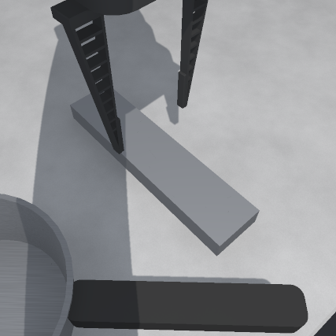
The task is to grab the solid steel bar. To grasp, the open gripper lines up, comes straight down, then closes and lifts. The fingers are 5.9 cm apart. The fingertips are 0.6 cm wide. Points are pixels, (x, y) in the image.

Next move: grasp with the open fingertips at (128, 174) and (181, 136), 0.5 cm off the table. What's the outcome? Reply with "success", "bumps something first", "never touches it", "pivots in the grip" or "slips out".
success
